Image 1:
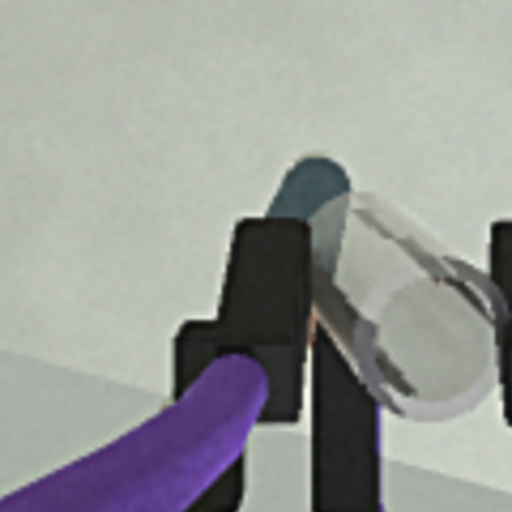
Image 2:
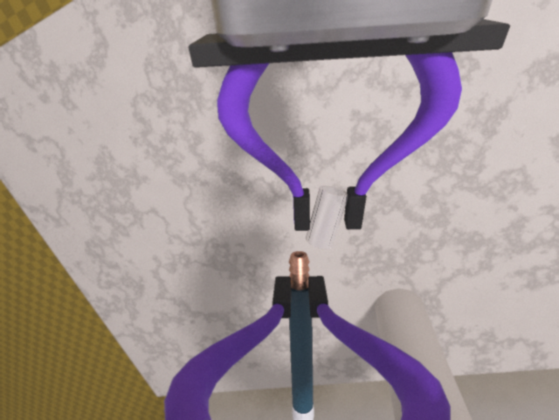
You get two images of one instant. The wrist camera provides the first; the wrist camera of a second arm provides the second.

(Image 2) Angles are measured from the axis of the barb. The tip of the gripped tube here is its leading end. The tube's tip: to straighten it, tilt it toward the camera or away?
Toward, by 2°.

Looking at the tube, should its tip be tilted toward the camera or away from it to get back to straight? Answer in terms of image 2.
toward

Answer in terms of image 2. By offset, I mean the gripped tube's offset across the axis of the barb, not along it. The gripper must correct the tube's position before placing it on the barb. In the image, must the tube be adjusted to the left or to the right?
To the left

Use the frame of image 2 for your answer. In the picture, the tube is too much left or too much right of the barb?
Too much right

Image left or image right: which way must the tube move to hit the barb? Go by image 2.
Image left

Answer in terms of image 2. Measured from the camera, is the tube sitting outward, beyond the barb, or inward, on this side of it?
Outward

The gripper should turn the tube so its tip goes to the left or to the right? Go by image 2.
So the tip goes to the right.
